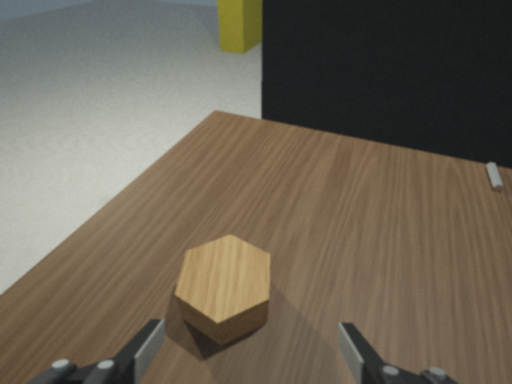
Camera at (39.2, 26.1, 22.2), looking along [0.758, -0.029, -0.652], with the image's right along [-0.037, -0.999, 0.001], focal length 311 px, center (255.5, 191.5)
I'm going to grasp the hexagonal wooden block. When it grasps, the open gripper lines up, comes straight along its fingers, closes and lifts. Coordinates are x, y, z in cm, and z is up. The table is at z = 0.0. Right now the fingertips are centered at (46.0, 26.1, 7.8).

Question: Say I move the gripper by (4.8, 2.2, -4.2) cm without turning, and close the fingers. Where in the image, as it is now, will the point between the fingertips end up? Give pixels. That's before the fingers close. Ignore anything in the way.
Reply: (217, 292)

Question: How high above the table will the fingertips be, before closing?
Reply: 3.5 cm

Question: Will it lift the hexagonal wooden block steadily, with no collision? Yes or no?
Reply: No
